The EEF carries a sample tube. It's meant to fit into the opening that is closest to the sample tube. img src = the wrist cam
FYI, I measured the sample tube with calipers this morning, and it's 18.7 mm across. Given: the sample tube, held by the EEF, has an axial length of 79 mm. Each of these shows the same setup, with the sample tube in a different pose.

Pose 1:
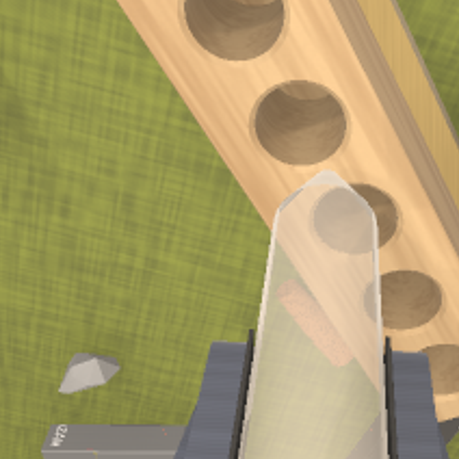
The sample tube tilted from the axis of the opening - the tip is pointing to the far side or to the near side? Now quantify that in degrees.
0 deg

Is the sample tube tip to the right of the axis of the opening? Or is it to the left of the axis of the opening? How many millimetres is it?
right, 6.6 mm
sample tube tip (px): [327, 180]

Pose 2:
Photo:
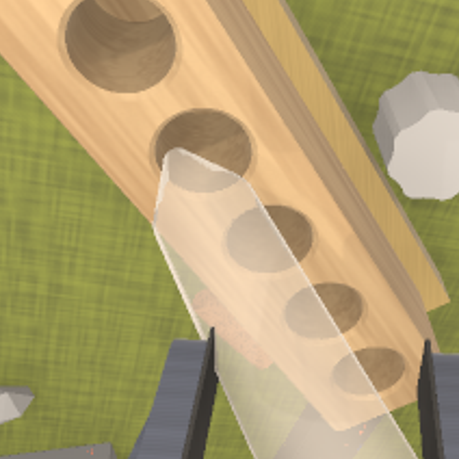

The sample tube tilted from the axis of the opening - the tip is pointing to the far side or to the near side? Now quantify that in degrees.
near side, 4 deg

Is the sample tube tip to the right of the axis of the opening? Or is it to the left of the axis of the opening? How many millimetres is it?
left, 5.4 mm
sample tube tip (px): [175, 158]

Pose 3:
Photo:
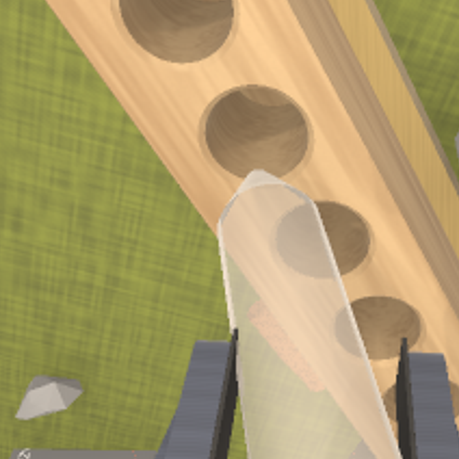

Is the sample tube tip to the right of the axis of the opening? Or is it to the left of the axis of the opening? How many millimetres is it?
right, 1.9 mm
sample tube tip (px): [257, 179]

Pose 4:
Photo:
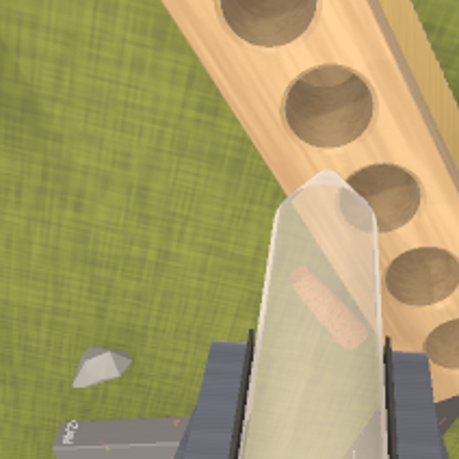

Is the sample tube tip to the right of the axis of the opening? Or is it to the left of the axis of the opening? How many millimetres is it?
left, 1.4 mm
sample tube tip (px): [327, 180]
